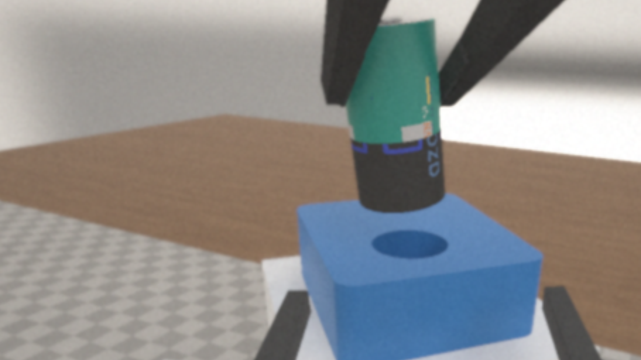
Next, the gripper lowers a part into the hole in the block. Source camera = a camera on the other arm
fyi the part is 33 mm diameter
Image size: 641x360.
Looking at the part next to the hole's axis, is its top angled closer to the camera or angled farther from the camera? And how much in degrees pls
3.9 deg closer
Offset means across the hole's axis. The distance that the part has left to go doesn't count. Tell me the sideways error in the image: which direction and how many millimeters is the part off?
Left, 3.6 mm
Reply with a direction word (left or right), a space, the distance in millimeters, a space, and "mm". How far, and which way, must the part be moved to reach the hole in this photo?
right 3.6 mm
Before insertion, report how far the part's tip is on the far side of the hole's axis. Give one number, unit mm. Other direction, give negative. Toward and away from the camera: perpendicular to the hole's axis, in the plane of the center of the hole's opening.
-31.4
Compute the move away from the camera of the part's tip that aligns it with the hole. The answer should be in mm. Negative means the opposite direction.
31.4
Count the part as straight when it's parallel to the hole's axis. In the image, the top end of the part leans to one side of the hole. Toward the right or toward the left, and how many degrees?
Toward the left, 6.2°
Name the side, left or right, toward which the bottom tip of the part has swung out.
right
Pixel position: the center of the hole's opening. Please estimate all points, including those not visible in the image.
(410, 243)
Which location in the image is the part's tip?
(402, 197)
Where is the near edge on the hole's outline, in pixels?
(410, 258)
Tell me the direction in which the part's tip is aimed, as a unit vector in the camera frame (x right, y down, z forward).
[0.08, 0.88, 0.46]
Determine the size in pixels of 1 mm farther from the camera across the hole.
0.8
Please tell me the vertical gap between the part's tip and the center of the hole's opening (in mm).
31.7
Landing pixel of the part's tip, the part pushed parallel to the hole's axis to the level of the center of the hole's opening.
(401, 272)
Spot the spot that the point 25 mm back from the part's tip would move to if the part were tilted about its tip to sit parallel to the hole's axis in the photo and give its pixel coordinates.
(403, 130)
